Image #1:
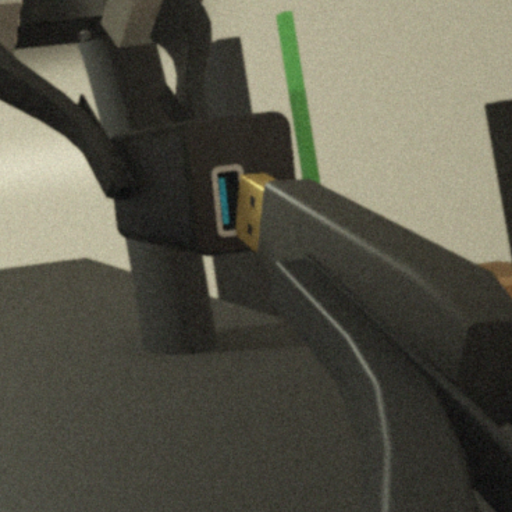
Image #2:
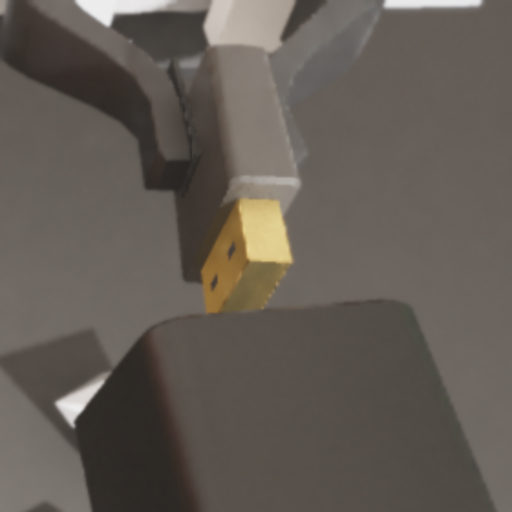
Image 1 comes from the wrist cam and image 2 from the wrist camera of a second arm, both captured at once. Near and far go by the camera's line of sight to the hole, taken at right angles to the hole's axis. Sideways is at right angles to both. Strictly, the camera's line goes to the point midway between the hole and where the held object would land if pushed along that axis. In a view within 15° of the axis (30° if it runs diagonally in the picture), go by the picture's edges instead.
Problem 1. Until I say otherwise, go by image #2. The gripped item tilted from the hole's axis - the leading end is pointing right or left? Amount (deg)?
left, 5 degrees

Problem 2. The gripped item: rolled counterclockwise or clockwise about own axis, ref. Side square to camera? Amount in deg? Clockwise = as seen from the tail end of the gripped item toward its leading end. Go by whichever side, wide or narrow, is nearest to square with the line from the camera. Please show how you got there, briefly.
Across its leading end, its midline runs from [227, 296] to [269, 300]
Square to the camera, that would run from [225, 303] to [270, 293]
So it's rolled about 27° counterclockwise
Answer: counterclockwise, 27 degrees

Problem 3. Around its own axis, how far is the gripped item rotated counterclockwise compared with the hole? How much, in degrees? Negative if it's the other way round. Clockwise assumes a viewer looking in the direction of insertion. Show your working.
Across its leading end, its midline runs from [227, 296] to [269, 300]
Matched to the hole, that would run from [227, 296] to [268, 300]
So it's rolled about 2° clockwise
Answer: -2

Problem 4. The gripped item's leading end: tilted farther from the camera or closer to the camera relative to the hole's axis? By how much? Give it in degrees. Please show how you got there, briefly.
Leading end at [248, 298]
50 mm back along its center line: [212, 87]
If it were straight, that would be at [155, 11]
The difference has a component of 78.6 px farther from the camera
At about 4.44 px/mm, that's 78.6 / 4.44 = 17.7 mm
Its tail end leans asin(17.7 / 50) = 21° that way, so its leading end points closer to the camera
Answer: closer, 21 degrees
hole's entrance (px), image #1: [230, 200]
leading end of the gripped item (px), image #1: [249, 204]
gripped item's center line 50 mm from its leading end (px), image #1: [477, 368]
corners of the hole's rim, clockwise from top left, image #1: [216, 172], [237, 169], [244, 228], [223, 231]
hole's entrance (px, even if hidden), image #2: [235, 379]
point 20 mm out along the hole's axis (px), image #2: [193, 241]
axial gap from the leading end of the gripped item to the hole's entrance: 10.7 mm
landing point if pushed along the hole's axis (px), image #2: [273, 376]
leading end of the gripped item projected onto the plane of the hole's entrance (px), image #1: [212, 201]

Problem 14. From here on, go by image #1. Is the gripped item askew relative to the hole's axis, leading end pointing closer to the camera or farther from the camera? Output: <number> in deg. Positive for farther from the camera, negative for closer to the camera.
12
